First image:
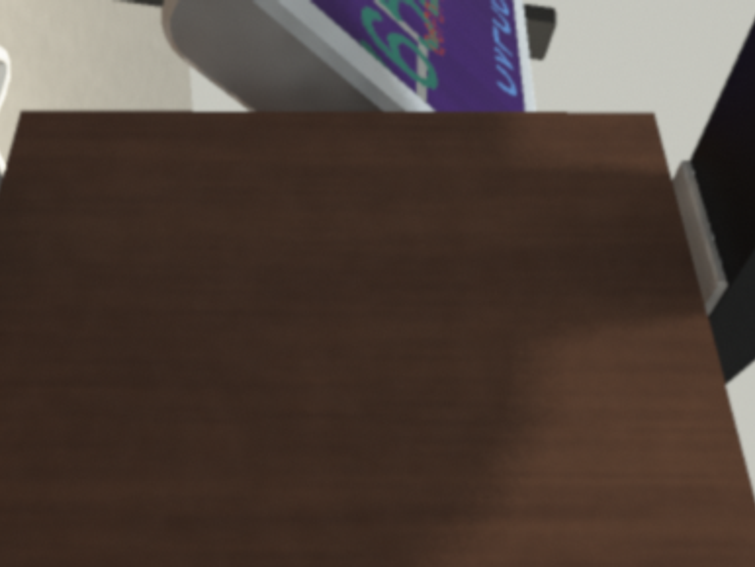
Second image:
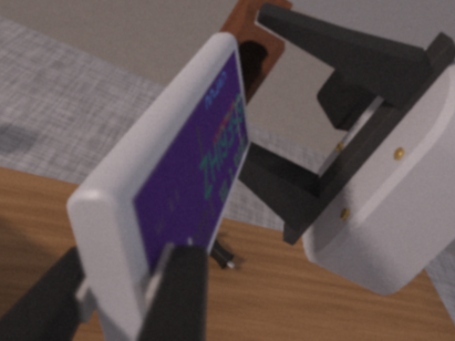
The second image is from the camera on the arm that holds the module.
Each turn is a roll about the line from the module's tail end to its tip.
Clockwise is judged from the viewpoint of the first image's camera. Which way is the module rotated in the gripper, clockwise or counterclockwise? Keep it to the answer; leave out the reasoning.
Clockwise

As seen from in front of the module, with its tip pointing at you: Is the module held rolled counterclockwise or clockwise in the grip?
Clockwise

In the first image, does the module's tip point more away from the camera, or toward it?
Toward
